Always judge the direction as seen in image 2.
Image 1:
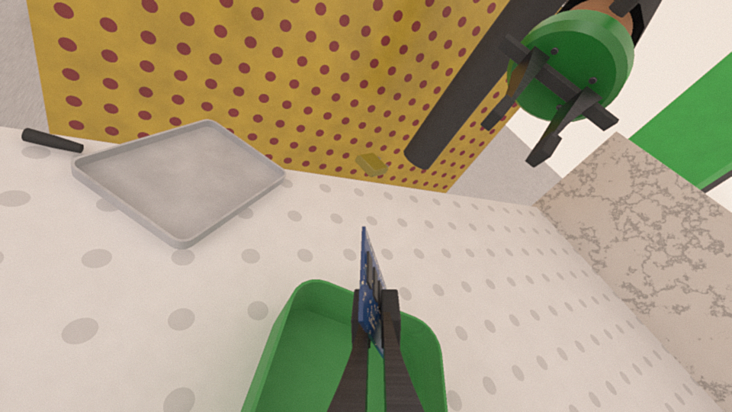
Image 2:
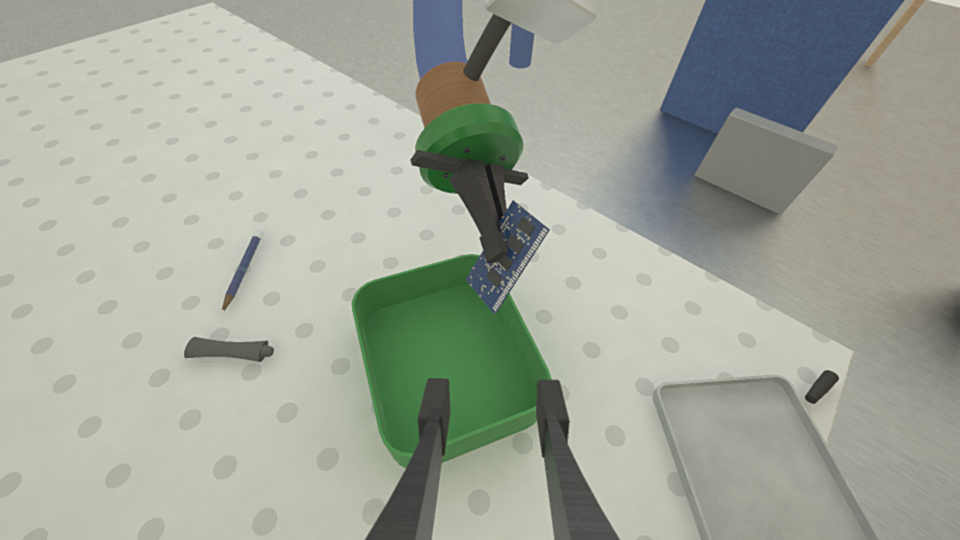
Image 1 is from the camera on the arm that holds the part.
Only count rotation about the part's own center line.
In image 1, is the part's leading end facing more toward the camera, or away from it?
away
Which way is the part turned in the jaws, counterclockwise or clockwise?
clockwise
